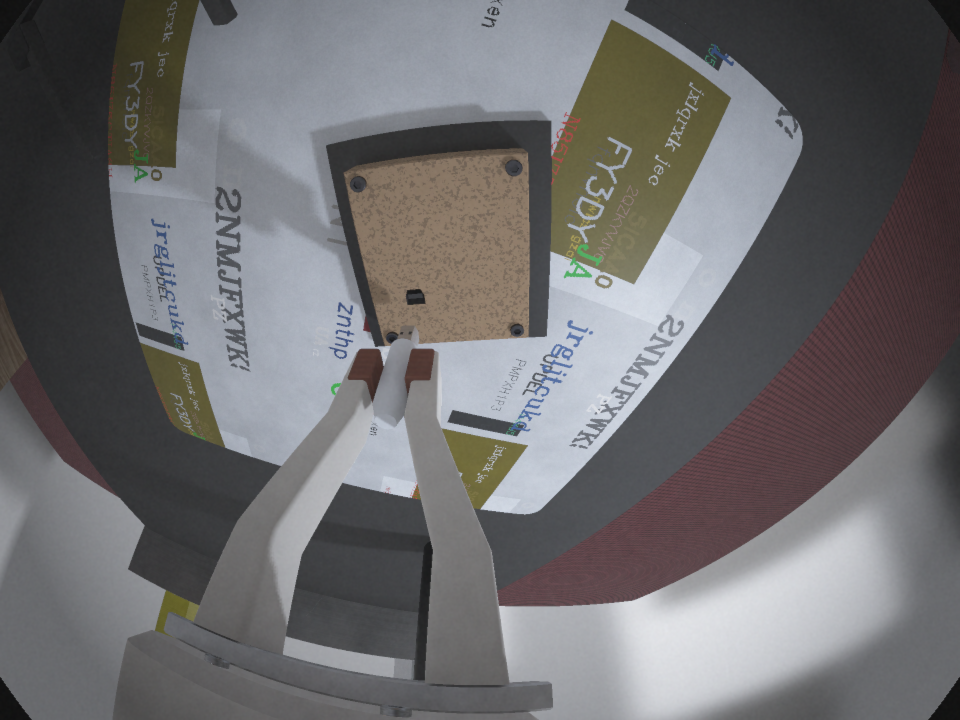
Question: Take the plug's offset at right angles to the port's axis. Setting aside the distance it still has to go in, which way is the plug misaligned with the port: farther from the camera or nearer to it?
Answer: Farther
